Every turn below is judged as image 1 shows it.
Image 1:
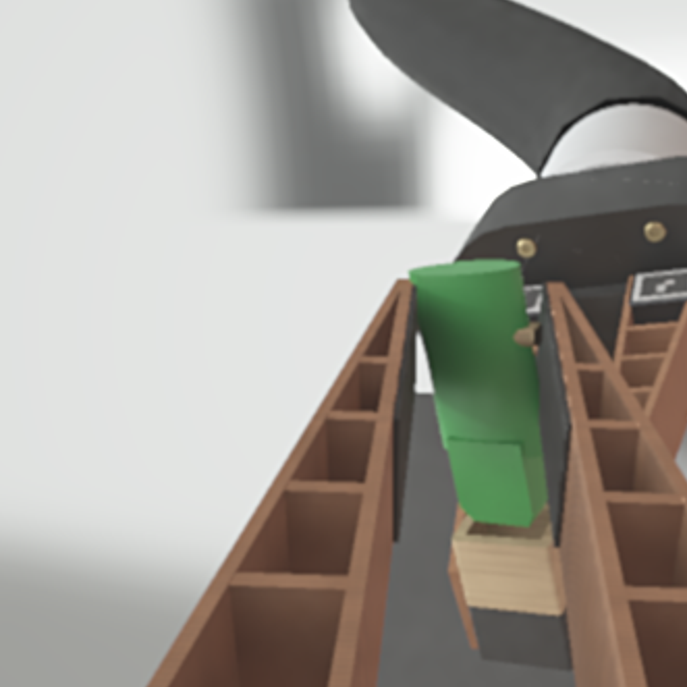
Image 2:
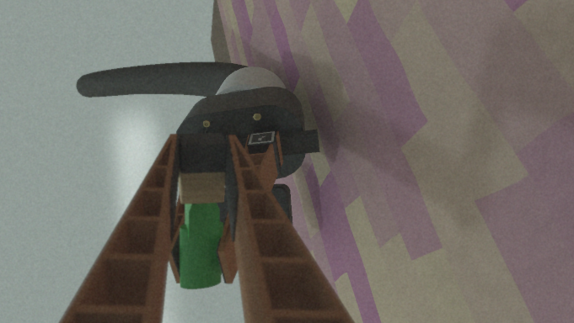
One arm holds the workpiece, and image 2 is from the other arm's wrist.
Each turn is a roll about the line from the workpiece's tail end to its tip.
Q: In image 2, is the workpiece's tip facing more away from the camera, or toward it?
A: Toward
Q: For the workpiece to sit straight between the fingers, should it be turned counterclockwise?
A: Yes
